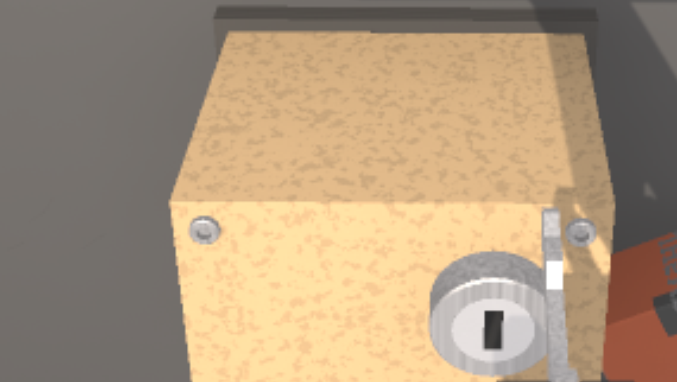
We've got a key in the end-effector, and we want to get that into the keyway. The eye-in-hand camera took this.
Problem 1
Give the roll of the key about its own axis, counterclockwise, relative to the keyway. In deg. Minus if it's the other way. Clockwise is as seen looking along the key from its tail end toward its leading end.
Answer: 0
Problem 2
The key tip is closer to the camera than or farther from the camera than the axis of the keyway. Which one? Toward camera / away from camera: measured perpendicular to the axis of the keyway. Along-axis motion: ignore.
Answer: Closer
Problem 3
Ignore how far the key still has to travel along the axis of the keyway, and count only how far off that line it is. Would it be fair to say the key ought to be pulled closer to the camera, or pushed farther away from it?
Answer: pushed
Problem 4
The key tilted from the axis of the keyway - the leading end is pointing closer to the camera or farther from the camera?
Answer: Closer
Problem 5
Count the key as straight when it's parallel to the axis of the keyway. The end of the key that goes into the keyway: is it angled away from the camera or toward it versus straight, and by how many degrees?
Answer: Toward the camera, 11°
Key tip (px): (549, 212)
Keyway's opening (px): (493, 330)
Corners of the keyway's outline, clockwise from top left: (484, 310), (503, 310), (502, 350), (483, 350)
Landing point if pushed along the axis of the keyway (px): (549, 204)
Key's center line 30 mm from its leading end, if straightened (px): (564, 346)
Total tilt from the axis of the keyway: 11°
